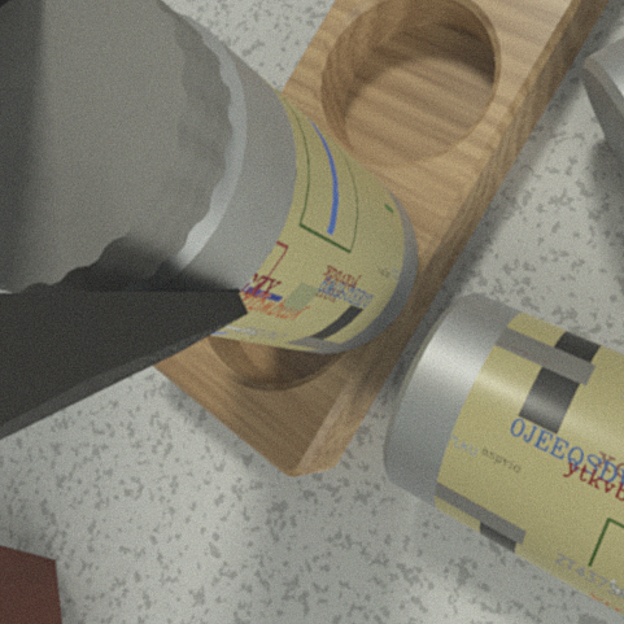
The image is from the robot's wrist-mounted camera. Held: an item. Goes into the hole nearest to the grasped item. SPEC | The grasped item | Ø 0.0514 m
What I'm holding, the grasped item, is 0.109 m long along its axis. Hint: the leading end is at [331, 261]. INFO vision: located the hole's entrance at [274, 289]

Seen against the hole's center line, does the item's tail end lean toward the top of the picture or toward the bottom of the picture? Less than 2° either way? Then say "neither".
neither

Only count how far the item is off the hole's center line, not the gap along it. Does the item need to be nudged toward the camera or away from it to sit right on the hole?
Away from it

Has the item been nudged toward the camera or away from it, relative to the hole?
Toward it
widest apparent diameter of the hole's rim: 186 px
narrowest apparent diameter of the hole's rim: 161 px
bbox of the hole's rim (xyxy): [195, 200, 360, 383]
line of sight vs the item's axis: 25°
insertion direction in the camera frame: [0.37, 0.23, 0.90]
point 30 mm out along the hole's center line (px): [219, 272]
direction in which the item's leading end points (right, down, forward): [0.36, 0.24, 0.90]
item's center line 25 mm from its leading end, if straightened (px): [292, 243]
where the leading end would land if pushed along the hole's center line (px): [332, 261]
